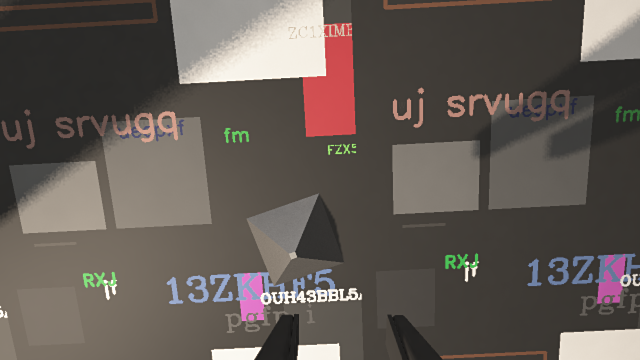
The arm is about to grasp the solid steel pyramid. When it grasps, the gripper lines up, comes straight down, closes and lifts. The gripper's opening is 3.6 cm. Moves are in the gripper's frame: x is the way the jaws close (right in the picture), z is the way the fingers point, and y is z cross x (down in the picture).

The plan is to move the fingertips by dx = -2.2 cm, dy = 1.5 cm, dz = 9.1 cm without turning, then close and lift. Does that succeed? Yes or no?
No
